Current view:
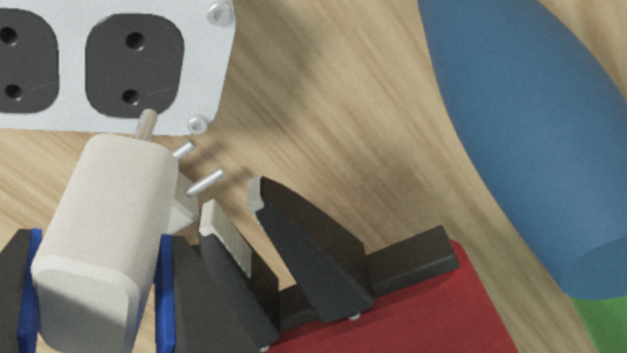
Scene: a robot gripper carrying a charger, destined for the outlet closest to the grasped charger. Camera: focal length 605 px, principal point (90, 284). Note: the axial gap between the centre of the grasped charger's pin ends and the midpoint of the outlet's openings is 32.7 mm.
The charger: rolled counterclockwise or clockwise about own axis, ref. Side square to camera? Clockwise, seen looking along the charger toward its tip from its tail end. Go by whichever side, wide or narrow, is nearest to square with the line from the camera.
Counterclockwise
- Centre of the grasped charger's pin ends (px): (147, 143)
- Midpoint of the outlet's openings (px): (133, 70)
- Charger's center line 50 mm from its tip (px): (94, 288)
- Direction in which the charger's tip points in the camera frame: [0.29, -0.77, 0.57]
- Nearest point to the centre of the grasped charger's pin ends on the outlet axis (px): (132, 142)
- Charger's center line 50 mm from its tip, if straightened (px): (149, 294)
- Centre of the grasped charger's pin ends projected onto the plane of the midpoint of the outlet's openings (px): (145, 72)
